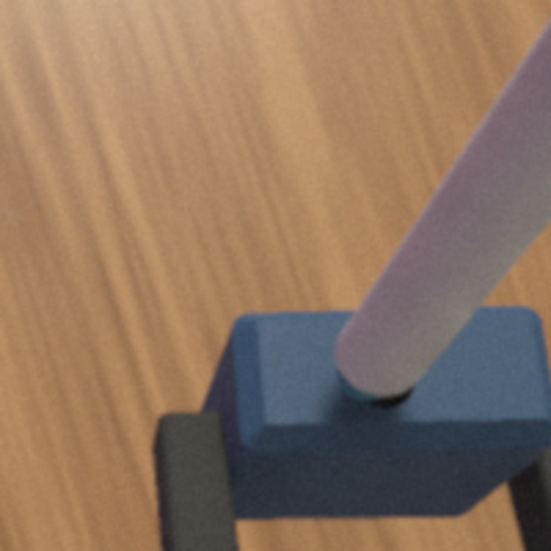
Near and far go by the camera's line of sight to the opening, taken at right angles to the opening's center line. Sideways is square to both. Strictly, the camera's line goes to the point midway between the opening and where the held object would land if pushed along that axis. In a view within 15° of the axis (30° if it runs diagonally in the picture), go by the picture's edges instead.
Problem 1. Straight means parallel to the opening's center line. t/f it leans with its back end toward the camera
true
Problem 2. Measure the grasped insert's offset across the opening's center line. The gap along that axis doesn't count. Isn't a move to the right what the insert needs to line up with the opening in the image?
Yes
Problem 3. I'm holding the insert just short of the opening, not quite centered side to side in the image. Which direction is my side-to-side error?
Leftward.
